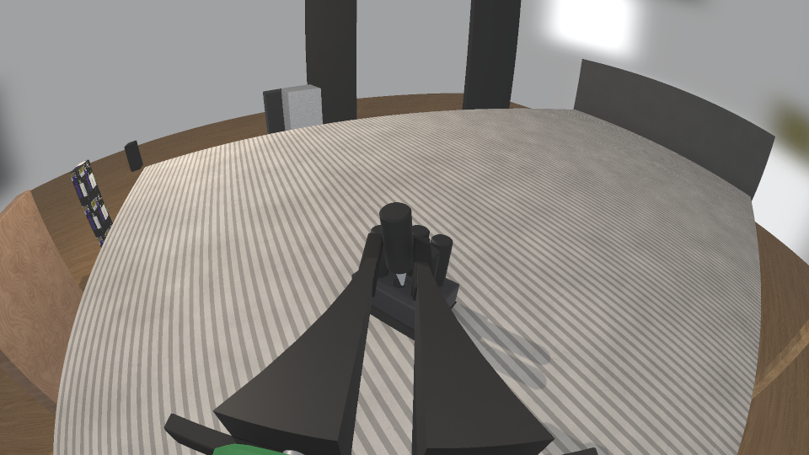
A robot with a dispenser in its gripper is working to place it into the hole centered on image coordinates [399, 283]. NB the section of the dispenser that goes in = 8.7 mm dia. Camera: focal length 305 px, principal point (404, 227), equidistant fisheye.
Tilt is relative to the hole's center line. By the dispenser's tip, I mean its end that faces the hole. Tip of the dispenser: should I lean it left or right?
Left.
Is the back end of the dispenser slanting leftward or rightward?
It slants leftward.
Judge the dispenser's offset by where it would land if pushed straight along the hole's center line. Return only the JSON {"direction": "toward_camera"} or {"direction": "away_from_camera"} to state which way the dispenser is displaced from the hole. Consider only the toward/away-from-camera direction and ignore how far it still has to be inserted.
{"direction": "toward_camera"}
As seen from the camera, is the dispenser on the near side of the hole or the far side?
near
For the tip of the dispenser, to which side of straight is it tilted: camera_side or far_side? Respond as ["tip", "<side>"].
["tip", "far_side"]
